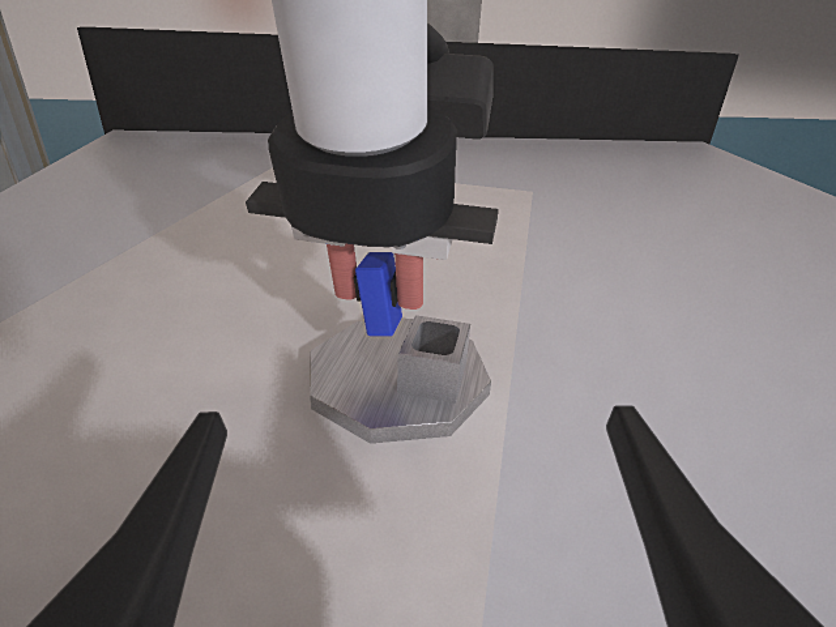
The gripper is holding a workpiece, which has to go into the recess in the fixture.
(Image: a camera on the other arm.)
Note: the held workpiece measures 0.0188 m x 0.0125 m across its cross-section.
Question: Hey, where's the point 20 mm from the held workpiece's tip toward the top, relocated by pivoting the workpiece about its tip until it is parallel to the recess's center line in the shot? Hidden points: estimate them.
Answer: (385, 288)
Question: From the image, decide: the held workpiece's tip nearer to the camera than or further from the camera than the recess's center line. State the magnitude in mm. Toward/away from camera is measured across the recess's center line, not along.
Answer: Further, 5.6 mm
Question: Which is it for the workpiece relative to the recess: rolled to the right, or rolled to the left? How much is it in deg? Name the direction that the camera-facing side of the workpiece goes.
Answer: 0.0°
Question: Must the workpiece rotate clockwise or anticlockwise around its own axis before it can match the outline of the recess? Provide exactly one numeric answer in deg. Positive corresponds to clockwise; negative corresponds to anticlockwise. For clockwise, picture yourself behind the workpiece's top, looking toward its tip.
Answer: 0.0
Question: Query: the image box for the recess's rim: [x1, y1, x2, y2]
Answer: [409, 320, 461, 356]
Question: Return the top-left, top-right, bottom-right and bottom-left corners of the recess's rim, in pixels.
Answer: (421, 320), (461, 326), (452, 356), (409, 349)
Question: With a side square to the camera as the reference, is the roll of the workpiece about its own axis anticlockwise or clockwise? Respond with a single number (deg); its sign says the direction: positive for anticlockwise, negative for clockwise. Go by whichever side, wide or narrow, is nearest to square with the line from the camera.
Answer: -20.7
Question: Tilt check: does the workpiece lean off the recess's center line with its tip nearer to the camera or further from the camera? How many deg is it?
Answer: Nearer, 2.7°
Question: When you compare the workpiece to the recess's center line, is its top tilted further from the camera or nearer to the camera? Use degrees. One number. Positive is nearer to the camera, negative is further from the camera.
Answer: -2.7
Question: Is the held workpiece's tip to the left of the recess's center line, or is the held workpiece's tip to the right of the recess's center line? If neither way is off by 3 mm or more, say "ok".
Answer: Left
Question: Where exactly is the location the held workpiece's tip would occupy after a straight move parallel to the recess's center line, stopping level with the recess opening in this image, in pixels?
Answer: (385, 328)
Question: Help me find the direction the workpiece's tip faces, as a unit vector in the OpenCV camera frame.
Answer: [0.11, 0.87, 0.47]
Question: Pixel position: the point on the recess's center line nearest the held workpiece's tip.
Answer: (436, 335)
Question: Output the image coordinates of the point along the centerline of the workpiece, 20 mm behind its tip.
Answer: (379, 287)
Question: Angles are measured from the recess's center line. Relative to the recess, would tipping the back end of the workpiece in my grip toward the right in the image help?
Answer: Yes
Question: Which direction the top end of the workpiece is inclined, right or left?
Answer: It is inclined to the left.
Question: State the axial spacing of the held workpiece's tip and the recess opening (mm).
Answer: 1.1 mm
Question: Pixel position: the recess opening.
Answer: (436, 337)
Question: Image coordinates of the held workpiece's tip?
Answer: (385, 326)
